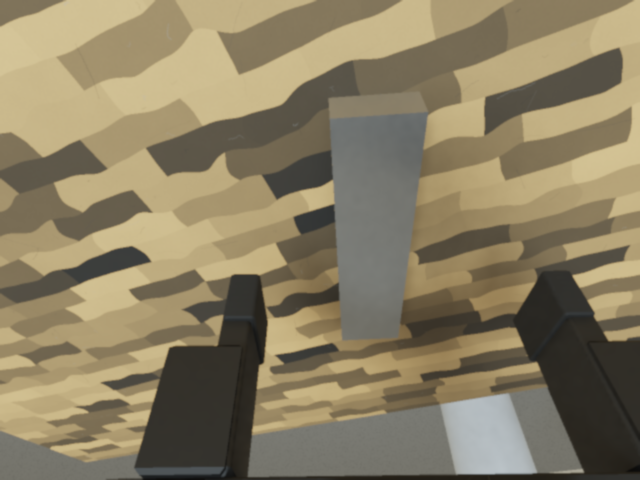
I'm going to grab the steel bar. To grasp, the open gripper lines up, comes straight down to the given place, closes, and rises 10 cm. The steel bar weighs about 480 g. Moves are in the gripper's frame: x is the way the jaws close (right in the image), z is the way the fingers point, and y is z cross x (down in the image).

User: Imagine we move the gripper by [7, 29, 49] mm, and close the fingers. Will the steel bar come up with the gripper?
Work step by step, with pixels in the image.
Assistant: Open fingertips: [297, 249] and [476, 248]
Their height above the table: 10 mm
Way in: clear.
The fingers overlap it by 5 mm from their tips.
Width at the pads: 30 mm
Once gripped, the pads press on it head-on.
Weight: about 480 g
Center of mass: [371, 246], 0 mm horizontally from the middle of where it's gripped
The pads can hold that.
Answer: Yes

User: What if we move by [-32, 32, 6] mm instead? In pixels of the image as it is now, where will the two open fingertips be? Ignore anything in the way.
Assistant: [190, 340] and [403, 338]

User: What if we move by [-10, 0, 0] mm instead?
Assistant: [231, 300] and [492, 297]

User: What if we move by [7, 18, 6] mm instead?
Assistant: [292, 316] and [520, 313]

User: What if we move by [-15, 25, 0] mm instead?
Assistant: [228, 343] and [455, 341]

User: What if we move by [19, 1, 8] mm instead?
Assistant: [327, 280] and [575, 277]

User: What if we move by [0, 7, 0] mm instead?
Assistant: [266, 312] and [517, 310]
